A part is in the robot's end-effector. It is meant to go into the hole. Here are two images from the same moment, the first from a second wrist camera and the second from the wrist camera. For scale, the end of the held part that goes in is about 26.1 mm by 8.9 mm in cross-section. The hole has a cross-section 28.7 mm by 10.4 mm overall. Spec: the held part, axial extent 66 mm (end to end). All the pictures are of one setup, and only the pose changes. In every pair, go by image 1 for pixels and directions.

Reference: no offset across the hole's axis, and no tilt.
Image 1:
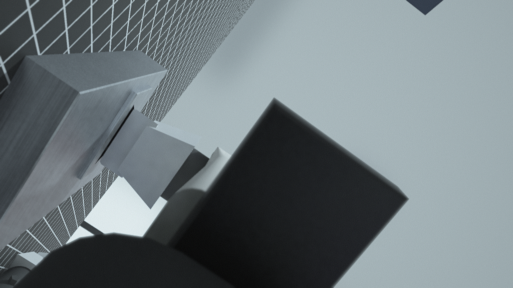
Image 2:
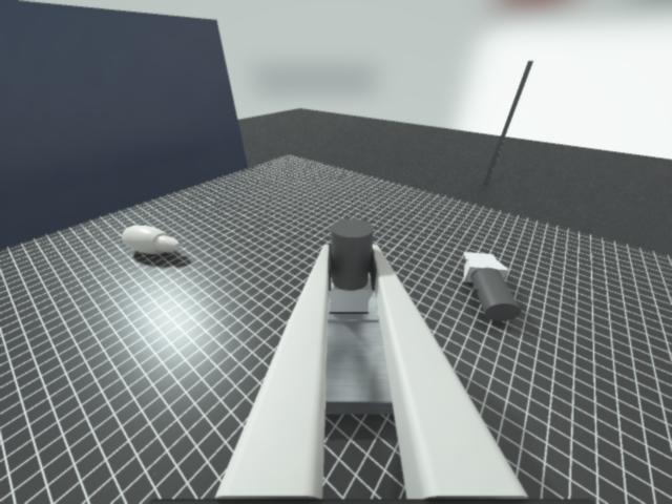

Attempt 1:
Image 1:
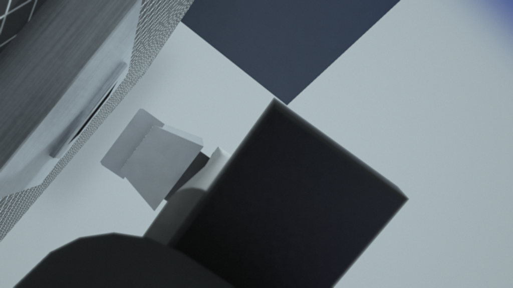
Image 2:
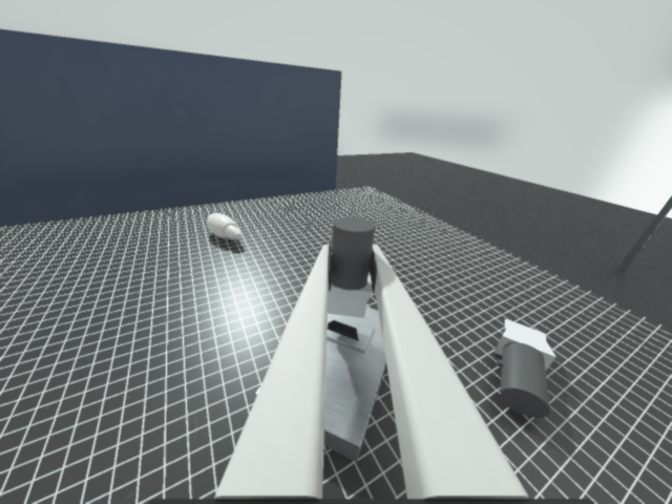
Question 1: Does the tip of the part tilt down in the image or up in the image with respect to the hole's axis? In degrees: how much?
0°
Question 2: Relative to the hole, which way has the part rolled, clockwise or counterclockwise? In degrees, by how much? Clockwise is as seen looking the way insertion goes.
16° counterclockwise
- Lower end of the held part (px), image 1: (121, 133)
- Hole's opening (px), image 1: (93, 113)
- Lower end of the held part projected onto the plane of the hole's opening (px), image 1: (94, 114)

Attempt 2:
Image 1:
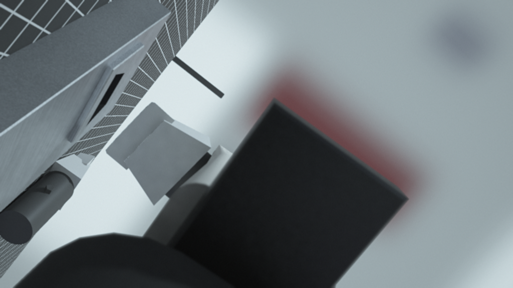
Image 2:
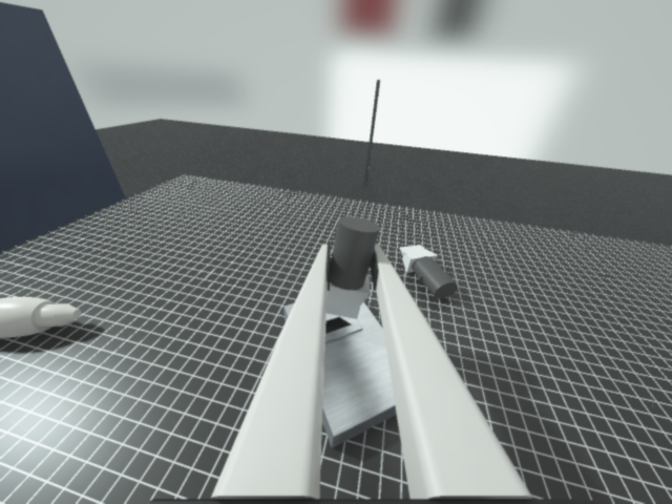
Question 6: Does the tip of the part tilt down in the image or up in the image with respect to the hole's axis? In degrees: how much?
5° up
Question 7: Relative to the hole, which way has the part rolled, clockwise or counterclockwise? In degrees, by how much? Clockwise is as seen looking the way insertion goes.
30° clockwise
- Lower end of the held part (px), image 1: (130, 123)
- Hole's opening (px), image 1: (107, 95)
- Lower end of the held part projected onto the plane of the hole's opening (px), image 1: (103, 103)
